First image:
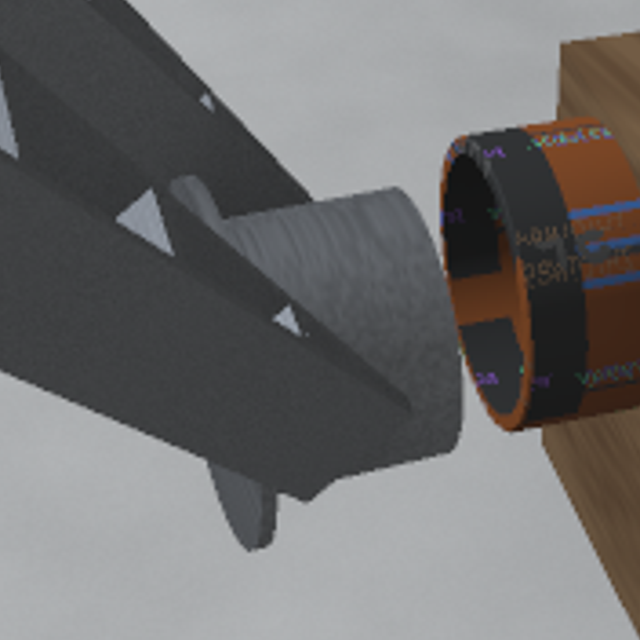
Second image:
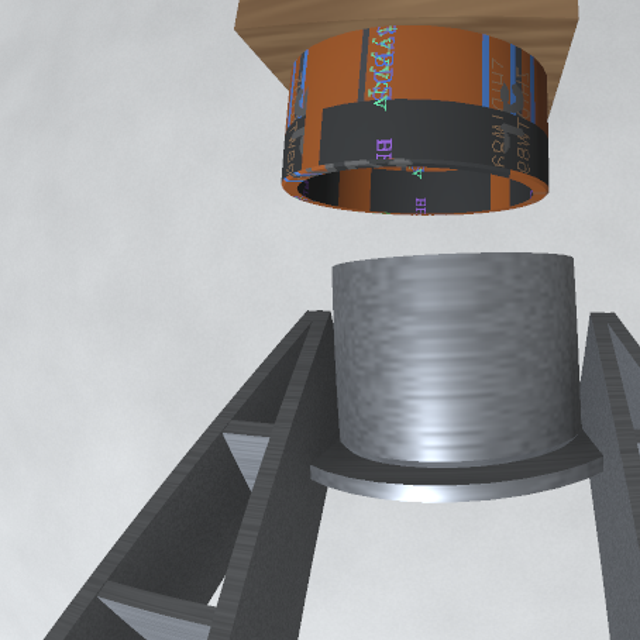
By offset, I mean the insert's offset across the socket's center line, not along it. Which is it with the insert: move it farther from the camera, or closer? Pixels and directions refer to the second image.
Move it farther from the camera, 1 mm.

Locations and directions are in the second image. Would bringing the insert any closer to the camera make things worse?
Yes

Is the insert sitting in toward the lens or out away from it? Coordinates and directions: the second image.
in

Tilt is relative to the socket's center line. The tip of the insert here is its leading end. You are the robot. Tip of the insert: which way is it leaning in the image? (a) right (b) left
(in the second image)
b

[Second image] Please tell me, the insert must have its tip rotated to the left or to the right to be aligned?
To the right.

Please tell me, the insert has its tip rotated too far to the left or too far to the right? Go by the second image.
Too far to the left.

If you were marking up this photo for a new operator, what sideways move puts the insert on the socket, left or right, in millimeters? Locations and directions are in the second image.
Left, 6 mm
